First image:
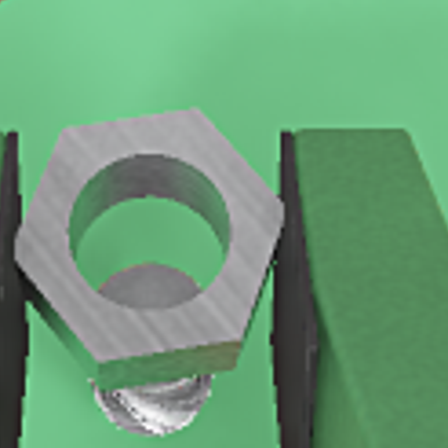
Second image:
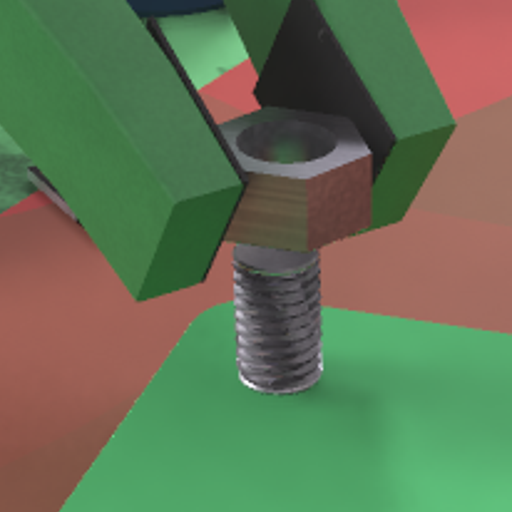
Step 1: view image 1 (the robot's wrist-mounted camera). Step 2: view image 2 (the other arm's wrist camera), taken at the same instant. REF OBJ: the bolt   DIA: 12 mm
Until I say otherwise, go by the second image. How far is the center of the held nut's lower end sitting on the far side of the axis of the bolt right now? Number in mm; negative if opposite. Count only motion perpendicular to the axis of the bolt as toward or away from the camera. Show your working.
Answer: The second image: leading end at [288, 215], bolt at [276, 250]
The first image: leading end at [149, 269], bolt at [151, 325]
Let g be the gap along the axis, d the offset away from the second image's camera, and s the offset to the right in the second image
s ≈ 1.8 mm
In the second image it looks 4.4 mm out along the axis: 0.89 g + 0.46 d = 4.4
In the first image it looks 4.7 mm out along the axis: 0.26 g - 0.82 d + 0.52 s = 4.7
Solving: g = 6.3 mm, d = -2.6 mm
Answer: -2.6
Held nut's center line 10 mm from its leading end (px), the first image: [149, 231]
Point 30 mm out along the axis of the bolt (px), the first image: [151, 211]
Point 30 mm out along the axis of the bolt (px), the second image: [268, 29]
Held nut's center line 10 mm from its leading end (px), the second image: [286, 143]
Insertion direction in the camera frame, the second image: [-0.05, 0.78, 0.63]
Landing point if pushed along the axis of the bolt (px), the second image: [289, 259]
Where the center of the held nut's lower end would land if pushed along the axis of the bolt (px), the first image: [149, 290]
